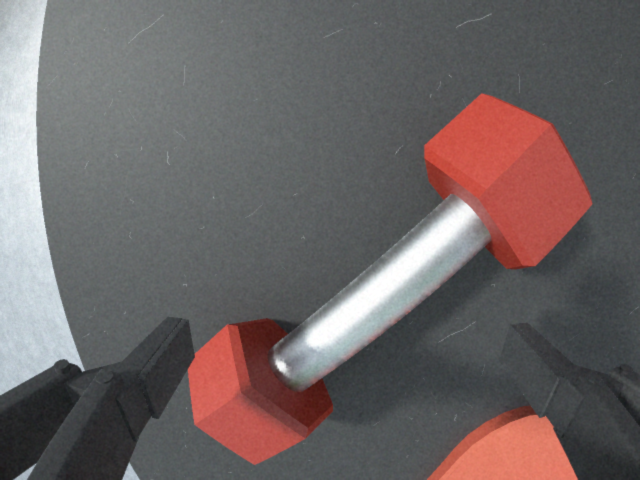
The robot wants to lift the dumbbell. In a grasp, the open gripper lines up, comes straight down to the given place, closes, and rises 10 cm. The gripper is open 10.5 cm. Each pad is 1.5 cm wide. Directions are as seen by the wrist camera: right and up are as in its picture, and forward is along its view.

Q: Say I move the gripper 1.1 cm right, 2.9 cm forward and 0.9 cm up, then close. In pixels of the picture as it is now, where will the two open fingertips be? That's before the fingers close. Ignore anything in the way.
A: (243, 298) and (492, 301)

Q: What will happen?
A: It slips out of the fingers as they lift.

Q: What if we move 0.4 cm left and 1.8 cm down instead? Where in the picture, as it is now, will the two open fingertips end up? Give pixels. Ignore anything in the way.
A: (187, 387) and (488, 391)

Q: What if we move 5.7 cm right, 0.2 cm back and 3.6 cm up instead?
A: (371, 226) and (616, 237)

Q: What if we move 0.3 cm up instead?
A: (191, 331) and (505, 335)
